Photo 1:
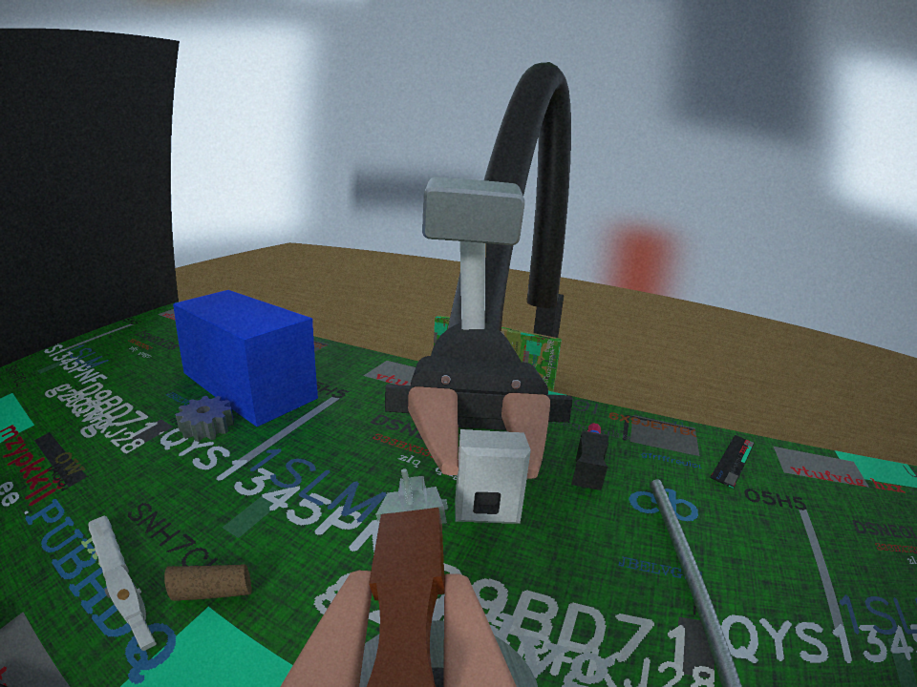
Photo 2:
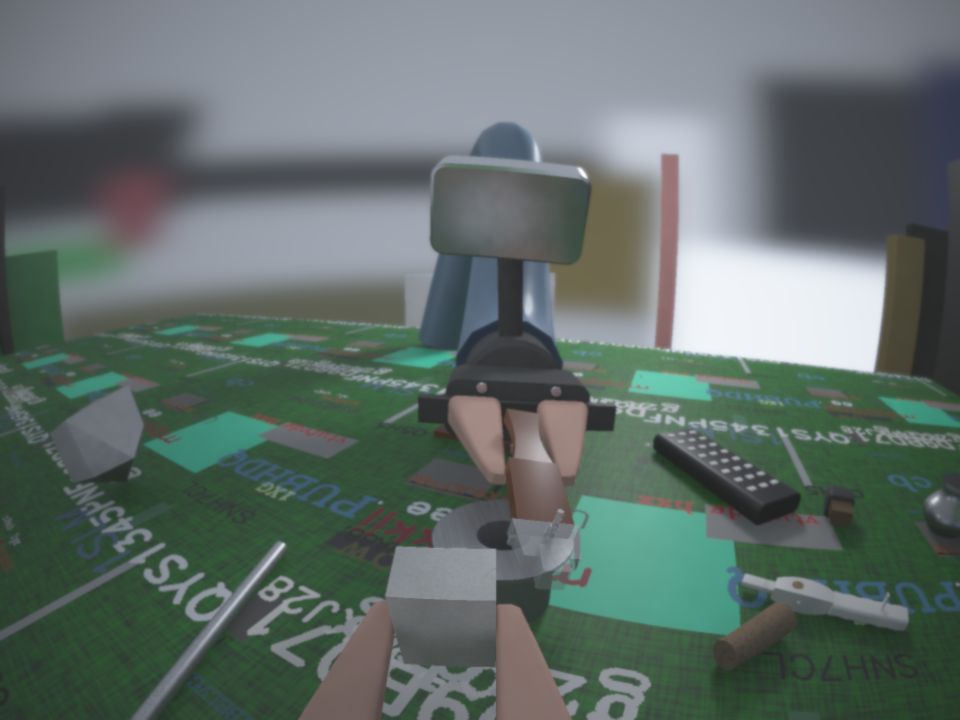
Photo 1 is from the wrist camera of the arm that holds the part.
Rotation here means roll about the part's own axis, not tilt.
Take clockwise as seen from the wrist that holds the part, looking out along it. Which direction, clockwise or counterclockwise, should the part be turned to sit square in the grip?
Clockwise
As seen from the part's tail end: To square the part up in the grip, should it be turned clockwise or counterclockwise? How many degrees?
Clockwise, 8.7°
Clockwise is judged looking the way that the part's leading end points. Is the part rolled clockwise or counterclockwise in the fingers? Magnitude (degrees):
Counterclockwise, 8.7°
